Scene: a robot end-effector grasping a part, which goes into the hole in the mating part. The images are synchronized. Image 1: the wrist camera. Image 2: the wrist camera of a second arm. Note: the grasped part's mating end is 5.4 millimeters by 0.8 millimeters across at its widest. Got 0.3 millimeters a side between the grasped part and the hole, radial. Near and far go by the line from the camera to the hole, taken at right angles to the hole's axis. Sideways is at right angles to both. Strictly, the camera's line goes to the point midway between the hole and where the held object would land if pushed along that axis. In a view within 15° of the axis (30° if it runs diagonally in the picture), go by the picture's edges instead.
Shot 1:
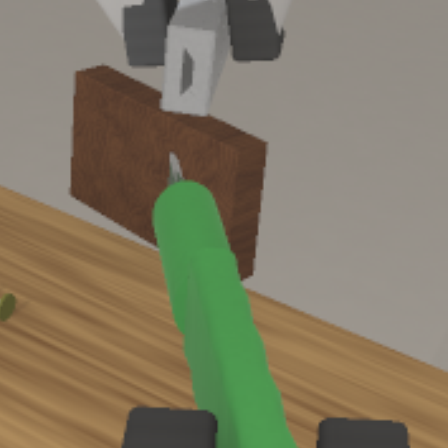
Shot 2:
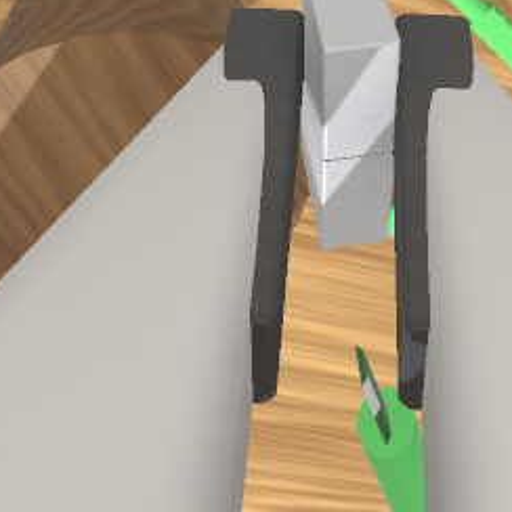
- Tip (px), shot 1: (172, 171)
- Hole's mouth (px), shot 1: (187, 72)
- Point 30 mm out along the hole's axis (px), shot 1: (144, 179)
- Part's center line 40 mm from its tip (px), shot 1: (230, 383)
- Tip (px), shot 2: (361, 364)
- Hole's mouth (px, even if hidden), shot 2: (342, 192)
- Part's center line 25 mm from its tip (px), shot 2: (415, 493)
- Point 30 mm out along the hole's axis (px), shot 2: (337, 384)
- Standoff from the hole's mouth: 27 mm
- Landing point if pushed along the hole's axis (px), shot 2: (370, 188)
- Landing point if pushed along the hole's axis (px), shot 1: (207, 75)
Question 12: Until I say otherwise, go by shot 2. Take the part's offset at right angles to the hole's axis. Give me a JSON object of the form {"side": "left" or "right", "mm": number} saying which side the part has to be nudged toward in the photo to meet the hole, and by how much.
{"side": "left", "mm": 3}
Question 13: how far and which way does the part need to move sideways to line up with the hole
3 mm left
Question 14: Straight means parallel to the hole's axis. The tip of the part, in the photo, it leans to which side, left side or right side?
left
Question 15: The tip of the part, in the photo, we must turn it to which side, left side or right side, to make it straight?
right
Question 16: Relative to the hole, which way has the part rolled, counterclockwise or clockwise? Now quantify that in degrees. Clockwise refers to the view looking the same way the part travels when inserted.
Counterclockwise, 2 degrees
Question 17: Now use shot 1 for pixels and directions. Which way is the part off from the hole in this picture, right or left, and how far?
Right, 3 mm
